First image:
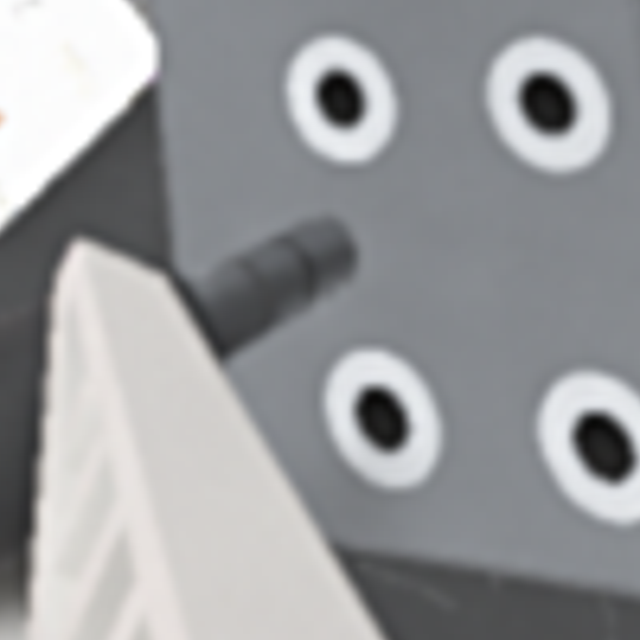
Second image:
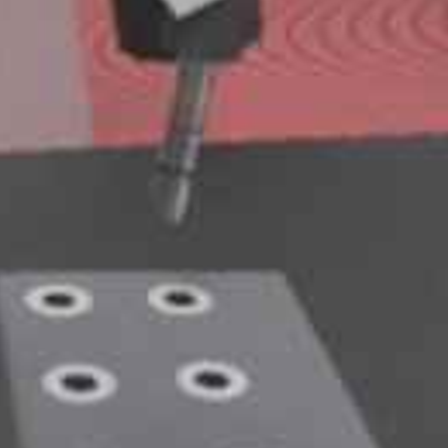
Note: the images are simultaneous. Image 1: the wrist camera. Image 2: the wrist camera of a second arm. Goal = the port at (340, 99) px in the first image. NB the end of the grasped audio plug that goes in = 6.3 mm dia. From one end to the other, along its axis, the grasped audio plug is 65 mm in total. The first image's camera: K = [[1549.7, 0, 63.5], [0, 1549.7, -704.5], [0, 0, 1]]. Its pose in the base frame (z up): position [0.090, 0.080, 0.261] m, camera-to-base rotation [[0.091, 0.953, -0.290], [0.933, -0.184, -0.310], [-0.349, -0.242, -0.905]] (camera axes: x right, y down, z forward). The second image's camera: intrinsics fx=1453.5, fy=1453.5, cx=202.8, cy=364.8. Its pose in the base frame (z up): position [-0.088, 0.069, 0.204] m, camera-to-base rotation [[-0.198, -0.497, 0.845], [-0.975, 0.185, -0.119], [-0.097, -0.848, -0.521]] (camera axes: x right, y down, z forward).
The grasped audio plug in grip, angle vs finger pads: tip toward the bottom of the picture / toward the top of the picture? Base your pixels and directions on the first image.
up
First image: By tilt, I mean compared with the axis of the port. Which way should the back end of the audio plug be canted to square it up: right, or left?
It should be canted right.
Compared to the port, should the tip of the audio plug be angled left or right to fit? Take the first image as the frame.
Left.
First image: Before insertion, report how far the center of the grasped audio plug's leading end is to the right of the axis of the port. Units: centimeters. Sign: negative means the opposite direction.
1.04
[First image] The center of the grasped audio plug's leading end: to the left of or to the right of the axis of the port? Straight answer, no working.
right
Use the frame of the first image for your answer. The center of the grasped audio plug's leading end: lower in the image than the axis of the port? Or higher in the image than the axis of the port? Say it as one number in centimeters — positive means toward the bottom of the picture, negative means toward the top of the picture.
0.57
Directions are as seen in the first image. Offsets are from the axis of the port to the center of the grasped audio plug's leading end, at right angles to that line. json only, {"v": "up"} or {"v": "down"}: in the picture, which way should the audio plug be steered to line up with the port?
{"v": "up"}
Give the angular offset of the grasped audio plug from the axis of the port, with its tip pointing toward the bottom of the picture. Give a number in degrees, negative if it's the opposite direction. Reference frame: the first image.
0
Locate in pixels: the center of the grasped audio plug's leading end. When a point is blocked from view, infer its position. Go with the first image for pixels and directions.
(333, 248)
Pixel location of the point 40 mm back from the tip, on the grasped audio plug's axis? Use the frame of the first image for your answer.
(77, 394)
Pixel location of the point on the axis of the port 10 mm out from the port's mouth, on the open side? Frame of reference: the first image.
(306, 119)
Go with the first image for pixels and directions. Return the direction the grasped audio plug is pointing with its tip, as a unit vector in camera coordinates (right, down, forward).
[0.62, 0.19, 0.76]
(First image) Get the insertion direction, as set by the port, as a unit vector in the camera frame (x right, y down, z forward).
[0.52, 0.20, 0.83]
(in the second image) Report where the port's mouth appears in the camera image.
(212, 380)
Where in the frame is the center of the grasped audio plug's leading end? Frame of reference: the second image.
(165, 217)
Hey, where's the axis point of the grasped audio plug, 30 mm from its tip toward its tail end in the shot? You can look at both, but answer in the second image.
(201, 49)
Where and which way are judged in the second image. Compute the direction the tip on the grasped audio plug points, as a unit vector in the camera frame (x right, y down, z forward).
[-0.21, 0.85, 0.48]
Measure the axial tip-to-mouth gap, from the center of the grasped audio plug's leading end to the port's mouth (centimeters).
2.86 cm
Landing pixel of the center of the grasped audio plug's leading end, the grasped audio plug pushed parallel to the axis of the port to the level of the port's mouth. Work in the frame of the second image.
(152, 362)
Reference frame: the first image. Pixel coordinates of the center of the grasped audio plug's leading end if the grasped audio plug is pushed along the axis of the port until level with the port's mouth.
(431, 168)
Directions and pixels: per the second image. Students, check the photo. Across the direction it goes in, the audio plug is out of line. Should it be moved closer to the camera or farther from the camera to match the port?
Closer
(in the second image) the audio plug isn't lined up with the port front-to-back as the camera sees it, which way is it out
back, away from the camera
